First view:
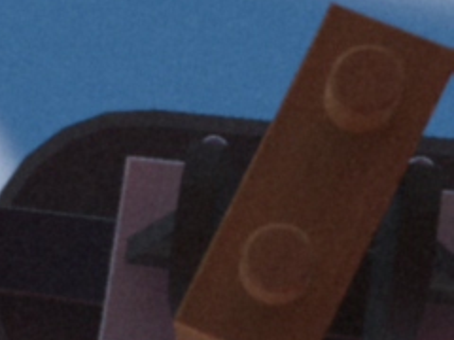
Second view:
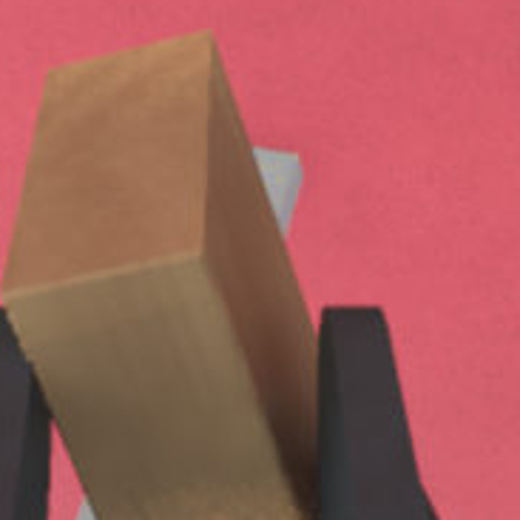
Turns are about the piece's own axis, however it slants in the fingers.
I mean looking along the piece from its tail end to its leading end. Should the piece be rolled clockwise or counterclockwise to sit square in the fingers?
Clockwise
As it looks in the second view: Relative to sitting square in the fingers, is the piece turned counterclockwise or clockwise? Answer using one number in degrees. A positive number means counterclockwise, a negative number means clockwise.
17
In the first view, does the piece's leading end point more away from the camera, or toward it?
Toward
